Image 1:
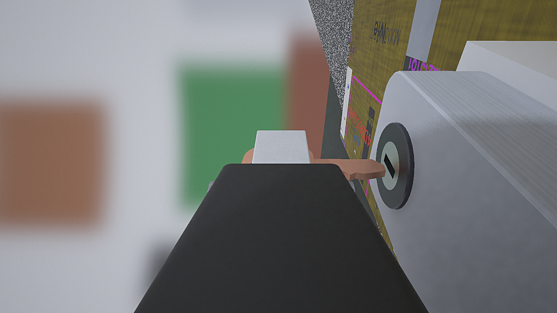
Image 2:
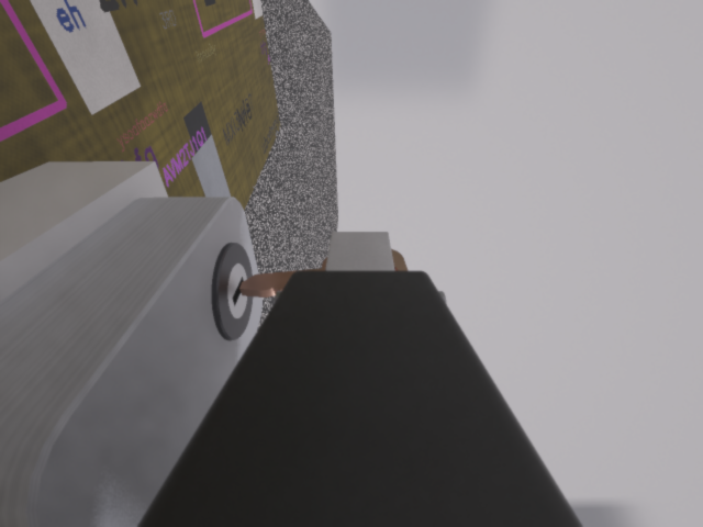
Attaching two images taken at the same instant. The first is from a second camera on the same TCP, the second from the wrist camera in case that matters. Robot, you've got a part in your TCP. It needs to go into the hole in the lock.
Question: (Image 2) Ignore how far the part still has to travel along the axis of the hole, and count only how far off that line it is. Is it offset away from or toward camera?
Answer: Toward
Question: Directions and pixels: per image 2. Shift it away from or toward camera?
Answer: Away
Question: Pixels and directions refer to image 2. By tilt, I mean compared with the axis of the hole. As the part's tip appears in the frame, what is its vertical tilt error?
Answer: Tip tilted down
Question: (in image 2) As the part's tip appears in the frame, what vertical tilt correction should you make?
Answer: Tip tilted up
